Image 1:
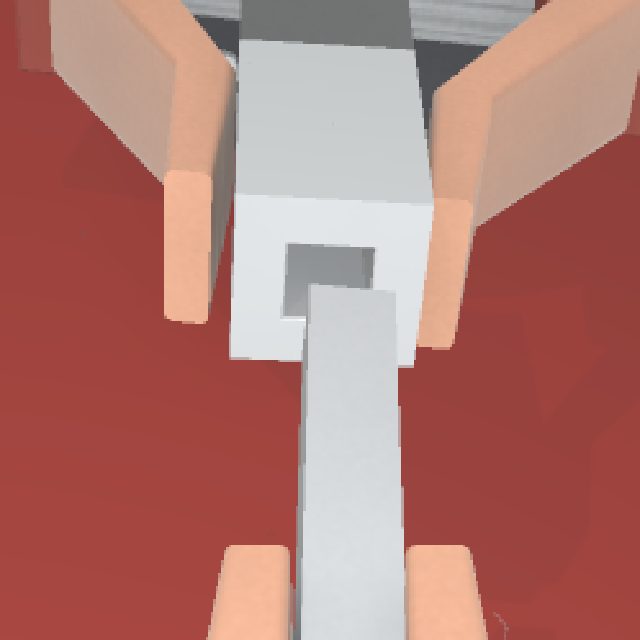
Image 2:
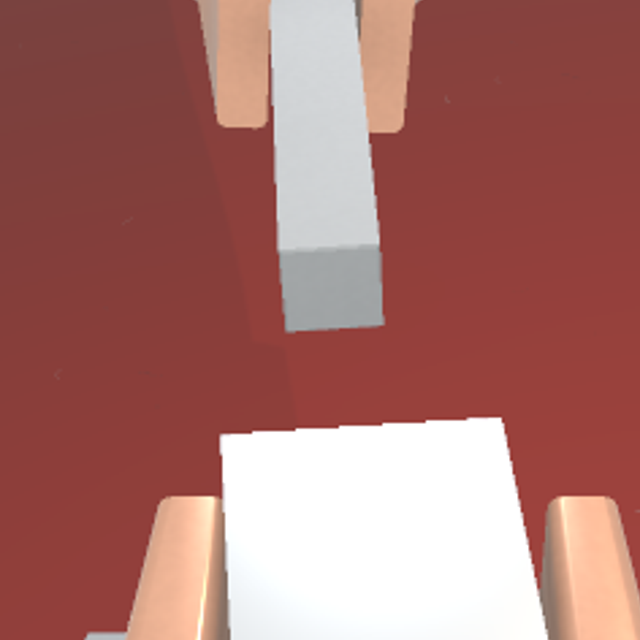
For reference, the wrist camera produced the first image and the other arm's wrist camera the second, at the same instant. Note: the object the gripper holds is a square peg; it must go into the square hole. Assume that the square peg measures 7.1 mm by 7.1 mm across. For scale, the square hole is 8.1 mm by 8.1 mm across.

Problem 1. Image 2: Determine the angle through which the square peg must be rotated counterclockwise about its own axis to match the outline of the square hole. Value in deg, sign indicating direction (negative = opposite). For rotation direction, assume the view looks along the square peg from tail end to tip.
2

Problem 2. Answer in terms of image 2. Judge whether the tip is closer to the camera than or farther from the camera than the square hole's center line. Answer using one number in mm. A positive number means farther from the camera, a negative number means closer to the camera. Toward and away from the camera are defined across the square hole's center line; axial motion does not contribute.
-7.5

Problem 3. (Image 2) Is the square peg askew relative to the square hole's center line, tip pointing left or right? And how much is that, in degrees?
left, 2 degrees

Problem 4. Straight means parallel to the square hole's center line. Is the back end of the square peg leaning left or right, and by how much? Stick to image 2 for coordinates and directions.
Right, 2°

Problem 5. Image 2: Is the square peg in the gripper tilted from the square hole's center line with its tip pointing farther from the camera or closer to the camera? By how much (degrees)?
closer, 1 degree
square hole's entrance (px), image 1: (328, 284)
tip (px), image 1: (348, 321)
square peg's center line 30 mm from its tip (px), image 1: (347, 568)
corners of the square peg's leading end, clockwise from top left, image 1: (310, 282), (395, 290), (384, 359), (302, 351)
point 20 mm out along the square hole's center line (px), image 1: (334, 414)
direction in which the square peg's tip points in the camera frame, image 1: [0.00, -0.72, 0.69]
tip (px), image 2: (332, 290)
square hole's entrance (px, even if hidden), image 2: (363, 527)
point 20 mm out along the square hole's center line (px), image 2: (340, 343)
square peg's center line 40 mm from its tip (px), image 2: (313, 20)
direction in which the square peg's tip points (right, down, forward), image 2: [0.06, 0.70, -0.71]
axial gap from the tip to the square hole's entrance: 16.7 mm
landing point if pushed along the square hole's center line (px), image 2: (350, 445)
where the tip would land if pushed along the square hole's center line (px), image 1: (342, 215)
